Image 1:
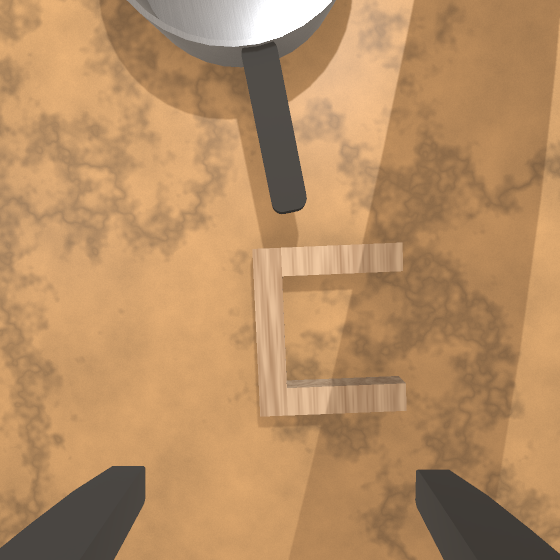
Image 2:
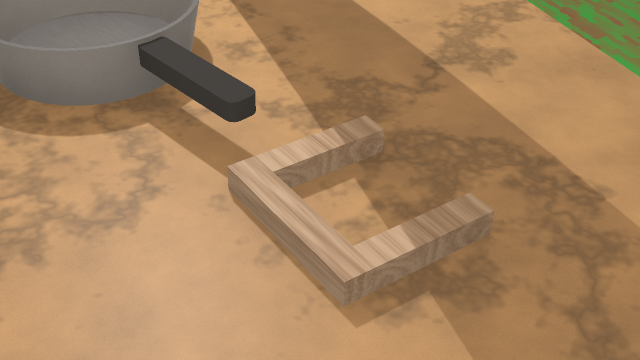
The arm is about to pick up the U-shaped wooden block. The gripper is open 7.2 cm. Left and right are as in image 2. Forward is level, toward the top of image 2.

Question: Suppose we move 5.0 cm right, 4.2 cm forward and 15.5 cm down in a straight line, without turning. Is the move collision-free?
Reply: Yes
